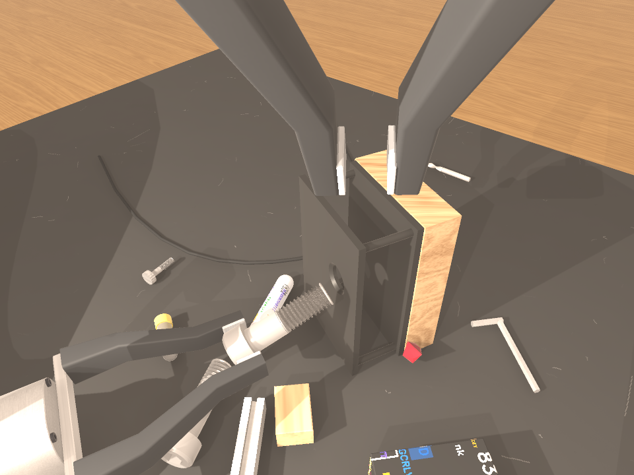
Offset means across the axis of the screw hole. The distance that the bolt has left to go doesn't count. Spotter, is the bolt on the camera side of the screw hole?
Yes
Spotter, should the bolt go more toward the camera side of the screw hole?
No
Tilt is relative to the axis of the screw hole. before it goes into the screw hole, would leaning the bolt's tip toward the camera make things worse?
yes
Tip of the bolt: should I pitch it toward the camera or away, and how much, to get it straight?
Away, 18°
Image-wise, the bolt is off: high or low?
Low
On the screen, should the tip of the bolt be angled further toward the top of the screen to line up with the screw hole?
No
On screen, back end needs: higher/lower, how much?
Higher, 12°
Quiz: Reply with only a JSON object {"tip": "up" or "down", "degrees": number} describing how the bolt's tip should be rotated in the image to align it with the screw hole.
{"tip": "down", "degrees": 12}
